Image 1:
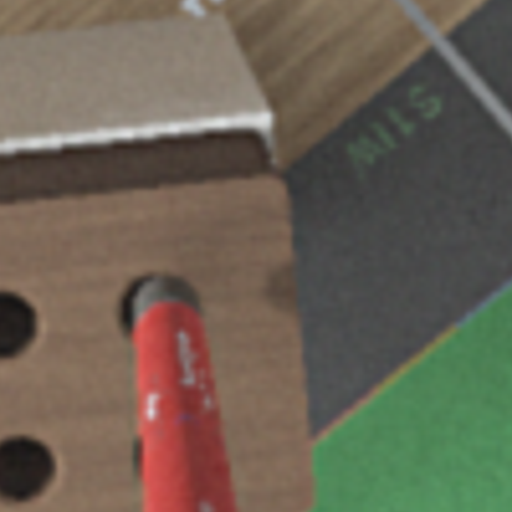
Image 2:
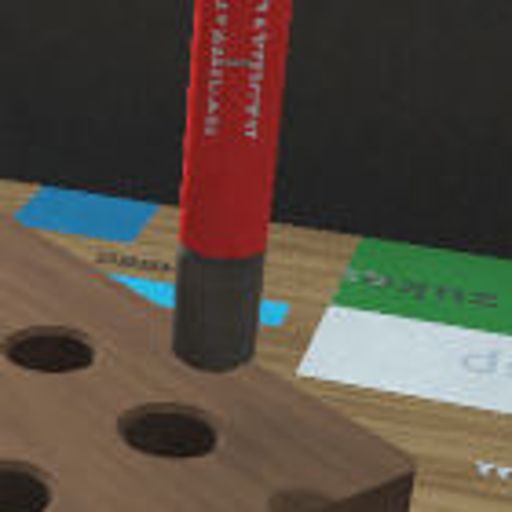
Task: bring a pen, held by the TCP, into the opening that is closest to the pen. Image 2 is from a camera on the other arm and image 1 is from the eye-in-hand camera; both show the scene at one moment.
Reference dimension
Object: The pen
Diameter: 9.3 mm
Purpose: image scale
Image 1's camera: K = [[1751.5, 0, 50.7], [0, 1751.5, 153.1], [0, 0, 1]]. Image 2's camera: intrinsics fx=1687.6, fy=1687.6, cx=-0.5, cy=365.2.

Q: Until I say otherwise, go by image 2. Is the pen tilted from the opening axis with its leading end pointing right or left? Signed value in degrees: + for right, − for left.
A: 0.0

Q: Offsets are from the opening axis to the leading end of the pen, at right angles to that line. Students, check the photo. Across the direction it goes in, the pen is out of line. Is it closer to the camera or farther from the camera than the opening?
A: Farther

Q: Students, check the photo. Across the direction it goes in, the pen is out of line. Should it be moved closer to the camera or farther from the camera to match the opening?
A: Closer

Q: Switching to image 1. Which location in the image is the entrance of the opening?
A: (157, 311)

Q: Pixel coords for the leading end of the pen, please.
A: (167, 304)

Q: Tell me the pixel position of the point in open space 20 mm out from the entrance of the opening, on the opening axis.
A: (161, 355)

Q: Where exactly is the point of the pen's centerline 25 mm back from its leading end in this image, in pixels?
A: (174, 362)

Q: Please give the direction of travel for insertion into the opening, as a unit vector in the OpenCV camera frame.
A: [0.03, -0.21, 0.98]

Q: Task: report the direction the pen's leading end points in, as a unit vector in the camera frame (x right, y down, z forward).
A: [0.03, -0.21, 0.98]

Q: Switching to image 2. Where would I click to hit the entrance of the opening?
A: (171, 429)

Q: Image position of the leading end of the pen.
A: (212, 356)

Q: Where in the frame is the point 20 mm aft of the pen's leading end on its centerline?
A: (227, 184)

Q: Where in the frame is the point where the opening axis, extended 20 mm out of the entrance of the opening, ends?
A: (184, 265)

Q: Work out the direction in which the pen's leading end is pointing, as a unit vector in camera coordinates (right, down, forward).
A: [-0.02, 0.88, 0.47]

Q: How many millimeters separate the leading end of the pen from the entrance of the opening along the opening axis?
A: 9 mm

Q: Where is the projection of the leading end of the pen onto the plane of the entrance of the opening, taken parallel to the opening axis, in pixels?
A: (206, 426)

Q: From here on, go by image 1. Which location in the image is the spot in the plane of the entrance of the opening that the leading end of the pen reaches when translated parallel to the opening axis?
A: (165, 286)

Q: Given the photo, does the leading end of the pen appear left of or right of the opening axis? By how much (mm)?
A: 2 mm right

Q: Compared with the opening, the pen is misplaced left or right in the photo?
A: Right
